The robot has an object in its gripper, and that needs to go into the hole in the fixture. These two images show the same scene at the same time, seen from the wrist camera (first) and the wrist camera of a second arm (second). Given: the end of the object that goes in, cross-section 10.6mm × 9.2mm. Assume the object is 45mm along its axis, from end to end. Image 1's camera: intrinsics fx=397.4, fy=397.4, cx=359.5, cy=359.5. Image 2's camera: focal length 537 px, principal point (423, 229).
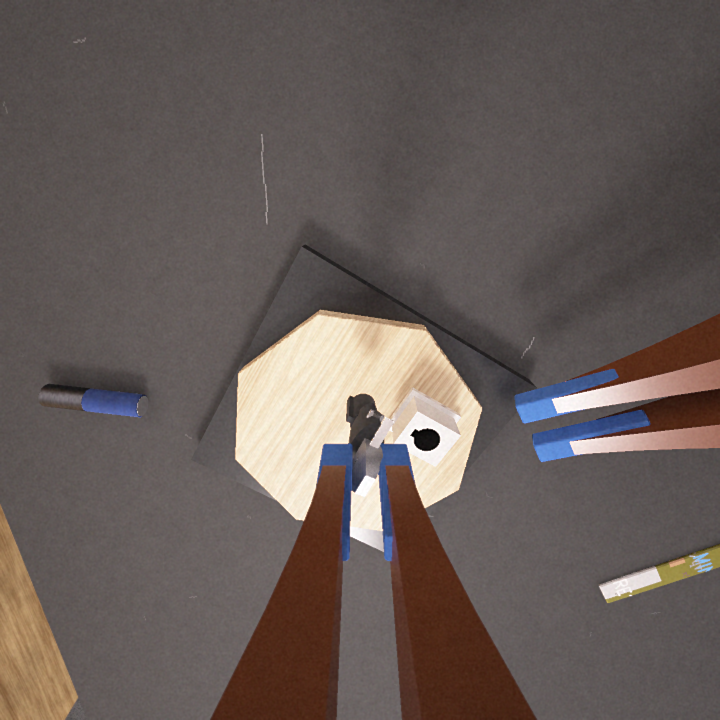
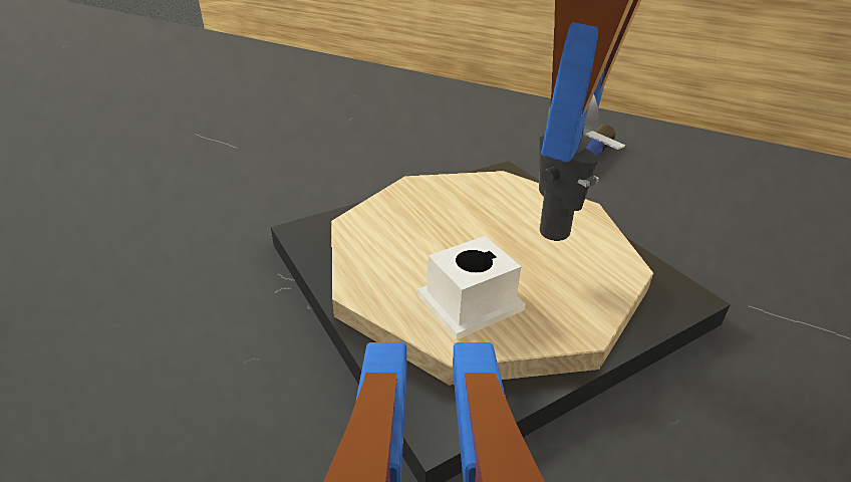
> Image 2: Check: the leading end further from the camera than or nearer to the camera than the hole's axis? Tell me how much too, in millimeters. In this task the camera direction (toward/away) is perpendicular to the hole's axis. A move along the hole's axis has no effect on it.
further, 20 mm
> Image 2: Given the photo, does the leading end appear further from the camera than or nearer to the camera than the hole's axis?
further
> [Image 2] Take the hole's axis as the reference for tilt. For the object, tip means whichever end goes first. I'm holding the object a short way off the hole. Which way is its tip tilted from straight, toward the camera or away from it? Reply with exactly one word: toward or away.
away
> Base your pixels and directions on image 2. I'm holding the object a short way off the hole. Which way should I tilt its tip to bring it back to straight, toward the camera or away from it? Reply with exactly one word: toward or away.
toward
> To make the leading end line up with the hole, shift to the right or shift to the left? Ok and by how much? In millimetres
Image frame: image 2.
left, 21 mm
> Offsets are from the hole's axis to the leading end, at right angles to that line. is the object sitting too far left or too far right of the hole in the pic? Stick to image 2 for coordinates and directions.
too far right
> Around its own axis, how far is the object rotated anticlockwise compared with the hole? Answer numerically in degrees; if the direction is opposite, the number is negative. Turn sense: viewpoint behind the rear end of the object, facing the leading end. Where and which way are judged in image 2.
5
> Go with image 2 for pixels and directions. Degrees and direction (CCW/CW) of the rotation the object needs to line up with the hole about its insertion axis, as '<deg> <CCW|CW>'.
5 CW
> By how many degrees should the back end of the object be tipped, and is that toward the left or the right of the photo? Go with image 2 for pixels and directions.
2°, toward the right.
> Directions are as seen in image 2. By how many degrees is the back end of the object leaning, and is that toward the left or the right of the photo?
2°, toward the left.
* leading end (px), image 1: (362, 403)
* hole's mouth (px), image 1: (426, 439)
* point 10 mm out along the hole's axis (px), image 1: (430, 455)
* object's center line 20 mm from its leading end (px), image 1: (363, 433)
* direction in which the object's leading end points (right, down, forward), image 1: [-0.01, -0.39, 0.92]
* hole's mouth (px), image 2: (474, 261)
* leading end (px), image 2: (554, 232)
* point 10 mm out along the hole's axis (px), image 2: (476, 231)
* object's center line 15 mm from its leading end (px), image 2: (561, 189)
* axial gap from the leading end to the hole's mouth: 0 mm
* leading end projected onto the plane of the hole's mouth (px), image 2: (554, 233)
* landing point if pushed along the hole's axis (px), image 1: (362, 403)
